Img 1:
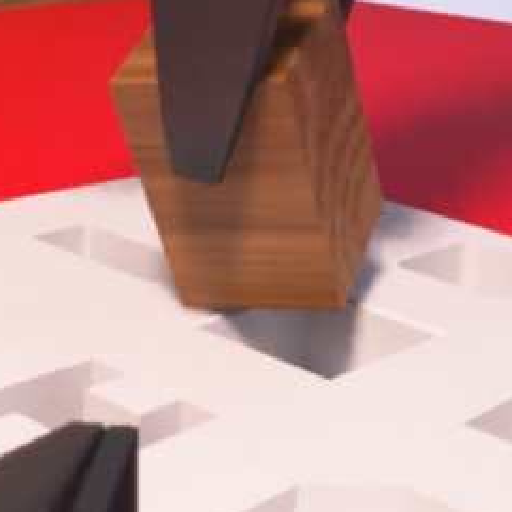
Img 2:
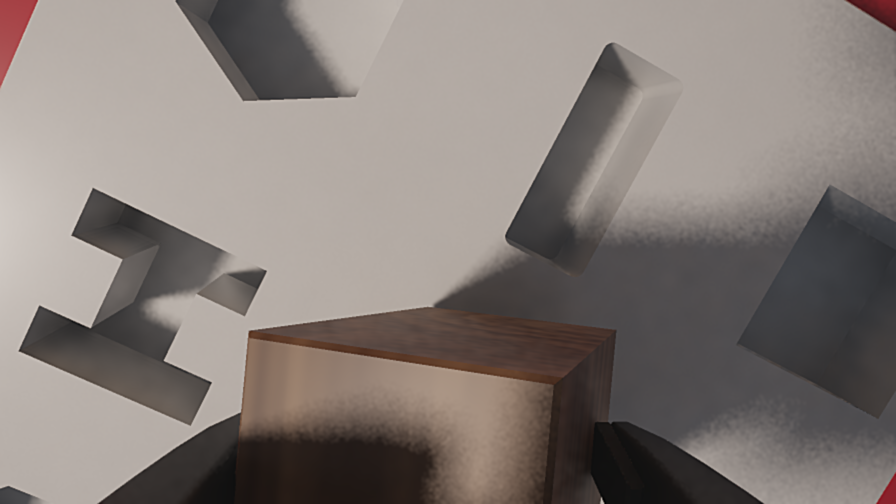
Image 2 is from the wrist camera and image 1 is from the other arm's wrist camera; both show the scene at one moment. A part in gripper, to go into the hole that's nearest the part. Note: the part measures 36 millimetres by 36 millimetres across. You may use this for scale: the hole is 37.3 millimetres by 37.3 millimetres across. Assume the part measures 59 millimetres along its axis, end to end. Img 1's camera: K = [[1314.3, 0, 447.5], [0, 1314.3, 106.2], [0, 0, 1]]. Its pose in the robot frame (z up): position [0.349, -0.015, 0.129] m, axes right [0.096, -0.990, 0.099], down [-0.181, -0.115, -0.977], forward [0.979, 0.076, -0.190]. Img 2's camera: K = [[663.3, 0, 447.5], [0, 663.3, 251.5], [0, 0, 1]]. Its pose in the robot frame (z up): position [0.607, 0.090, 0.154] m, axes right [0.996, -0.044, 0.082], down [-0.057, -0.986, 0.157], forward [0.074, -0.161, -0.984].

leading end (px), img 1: (287, 256)
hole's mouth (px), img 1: (319, 327)
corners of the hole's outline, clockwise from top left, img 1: (194, 323), (311, 286), (440, 332), (328, 377)
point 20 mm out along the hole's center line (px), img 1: (327, 238)
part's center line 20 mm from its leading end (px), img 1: (267, 184)
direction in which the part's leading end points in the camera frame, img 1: [0.14, 0.83, 0.54]
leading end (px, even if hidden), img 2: (509, 413)
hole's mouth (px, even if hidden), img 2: (440, 446)
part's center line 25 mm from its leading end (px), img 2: (469, 445)
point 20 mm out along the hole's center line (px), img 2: (448, 497)
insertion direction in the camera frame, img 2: [-0.08, -0.16, 0.98]
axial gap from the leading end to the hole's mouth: 11 mm
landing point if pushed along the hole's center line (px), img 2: (500, 392)
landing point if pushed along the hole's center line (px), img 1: (283, 302)

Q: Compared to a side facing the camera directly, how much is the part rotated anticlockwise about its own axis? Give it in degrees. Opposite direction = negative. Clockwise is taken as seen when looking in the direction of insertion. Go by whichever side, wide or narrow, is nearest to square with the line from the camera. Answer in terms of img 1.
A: -27

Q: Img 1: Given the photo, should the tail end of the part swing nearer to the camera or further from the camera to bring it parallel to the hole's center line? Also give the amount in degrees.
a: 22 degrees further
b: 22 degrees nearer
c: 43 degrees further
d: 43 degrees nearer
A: a

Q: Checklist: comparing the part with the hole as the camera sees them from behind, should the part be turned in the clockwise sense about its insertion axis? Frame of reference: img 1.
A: Yes

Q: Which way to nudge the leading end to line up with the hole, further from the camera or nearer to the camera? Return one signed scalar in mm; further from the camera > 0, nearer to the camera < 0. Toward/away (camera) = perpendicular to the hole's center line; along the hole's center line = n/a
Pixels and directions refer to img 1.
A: -14

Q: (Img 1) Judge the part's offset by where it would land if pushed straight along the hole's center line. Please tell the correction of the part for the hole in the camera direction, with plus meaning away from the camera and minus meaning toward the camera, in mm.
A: -14 mm

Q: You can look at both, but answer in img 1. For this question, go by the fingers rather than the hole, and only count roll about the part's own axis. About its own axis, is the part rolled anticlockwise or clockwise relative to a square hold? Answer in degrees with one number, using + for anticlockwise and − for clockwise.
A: -3
